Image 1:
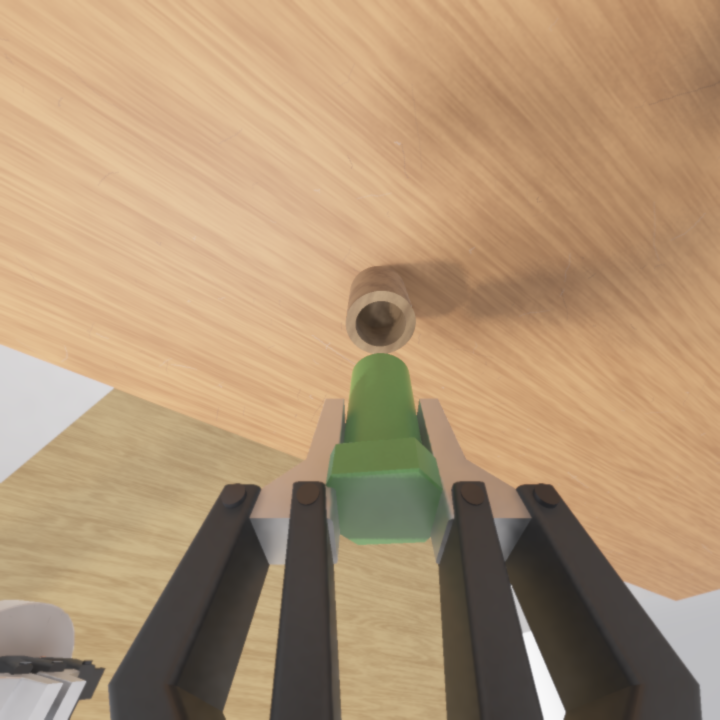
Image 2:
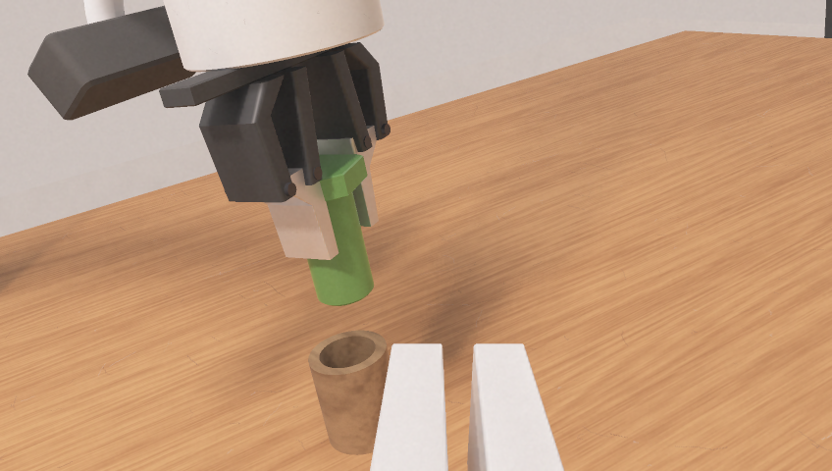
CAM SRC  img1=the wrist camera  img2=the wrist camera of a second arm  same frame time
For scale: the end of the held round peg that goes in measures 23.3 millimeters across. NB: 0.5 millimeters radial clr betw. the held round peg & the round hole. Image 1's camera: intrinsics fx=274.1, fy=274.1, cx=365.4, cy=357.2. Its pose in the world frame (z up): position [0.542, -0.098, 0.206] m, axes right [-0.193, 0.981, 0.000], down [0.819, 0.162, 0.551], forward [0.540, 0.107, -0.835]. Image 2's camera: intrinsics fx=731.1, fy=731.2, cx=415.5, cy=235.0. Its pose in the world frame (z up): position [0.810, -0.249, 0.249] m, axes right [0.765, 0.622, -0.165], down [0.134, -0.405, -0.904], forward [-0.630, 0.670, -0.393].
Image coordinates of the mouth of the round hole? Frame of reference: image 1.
(380, 324)
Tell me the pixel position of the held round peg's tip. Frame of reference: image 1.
(380, 375)
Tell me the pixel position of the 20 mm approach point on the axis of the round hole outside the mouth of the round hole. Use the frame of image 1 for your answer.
(382, 346)
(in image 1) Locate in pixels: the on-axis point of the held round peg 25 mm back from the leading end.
(381, 421)
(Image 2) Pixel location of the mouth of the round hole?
(347, 351)
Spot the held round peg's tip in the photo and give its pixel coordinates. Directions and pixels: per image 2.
(346, 292)
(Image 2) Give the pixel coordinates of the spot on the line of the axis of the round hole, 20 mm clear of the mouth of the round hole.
(337, 310)
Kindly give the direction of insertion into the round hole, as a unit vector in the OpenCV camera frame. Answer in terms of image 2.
[0.17, 0.90, 0.39]
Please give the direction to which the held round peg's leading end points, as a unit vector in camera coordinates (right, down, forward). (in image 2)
[0.18, 0.89, 0.42]
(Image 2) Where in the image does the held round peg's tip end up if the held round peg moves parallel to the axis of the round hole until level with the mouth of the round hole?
(360, 355)
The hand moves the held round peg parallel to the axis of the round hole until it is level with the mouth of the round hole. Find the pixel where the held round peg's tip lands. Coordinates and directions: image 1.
(377, 338)
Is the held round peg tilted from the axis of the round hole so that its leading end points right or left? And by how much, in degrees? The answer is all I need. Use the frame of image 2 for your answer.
1° right
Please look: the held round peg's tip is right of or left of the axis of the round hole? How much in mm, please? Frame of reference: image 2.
5.2 mm right
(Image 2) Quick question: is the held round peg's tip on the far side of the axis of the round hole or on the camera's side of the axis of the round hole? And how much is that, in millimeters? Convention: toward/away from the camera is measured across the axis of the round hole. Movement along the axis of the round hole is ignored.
5.8 mm to the camera's side
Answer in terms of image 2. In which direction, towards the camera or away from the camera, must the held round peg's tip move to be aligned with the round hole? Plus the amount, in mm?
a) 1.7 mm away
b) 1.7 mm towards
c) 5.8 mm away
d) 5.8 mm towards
c
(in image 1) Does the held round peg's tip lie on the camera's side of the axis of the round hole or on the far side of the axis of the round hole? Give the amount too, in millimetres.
7.5 mm to the far side
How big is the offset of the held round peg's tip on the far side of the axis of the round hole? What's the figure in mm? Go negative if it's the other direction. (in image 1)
7.5
